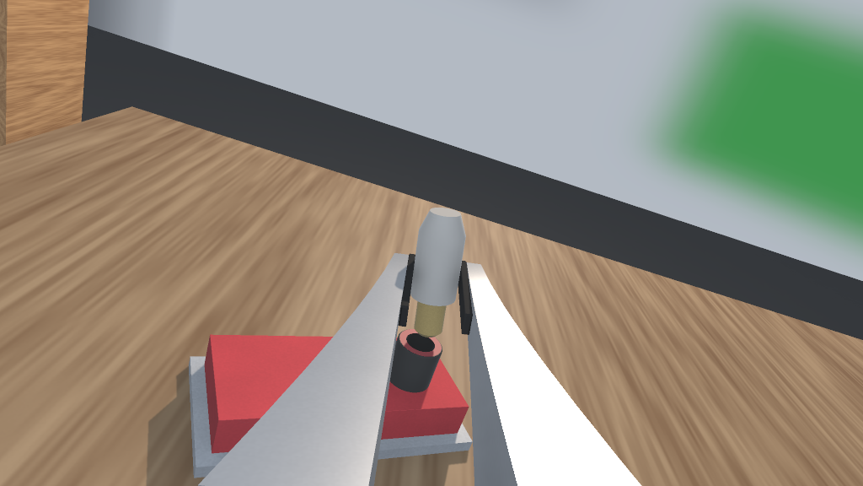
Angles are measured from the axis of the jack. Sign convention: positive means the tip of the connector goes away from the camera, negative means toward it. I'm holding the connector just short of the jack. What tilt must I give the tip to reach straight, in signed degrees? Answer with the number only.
3
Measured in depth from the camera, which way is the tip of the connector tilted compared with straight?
Toward the camera
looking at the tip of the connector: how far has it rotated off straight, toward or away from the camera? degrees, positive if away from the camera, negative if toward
-3°
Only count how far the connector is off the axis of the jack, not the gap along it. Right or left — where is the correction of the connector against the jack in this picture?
Left
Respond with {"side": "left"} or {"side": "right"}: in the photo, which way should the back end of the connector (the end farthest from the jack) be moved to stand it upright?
{"side": "right"}
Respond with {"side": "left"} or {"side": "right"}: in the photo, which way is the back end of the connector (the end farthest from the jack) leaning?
{"side": "left"}
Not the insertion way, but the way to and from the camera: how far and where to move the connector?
3.3 mm closer to the camera
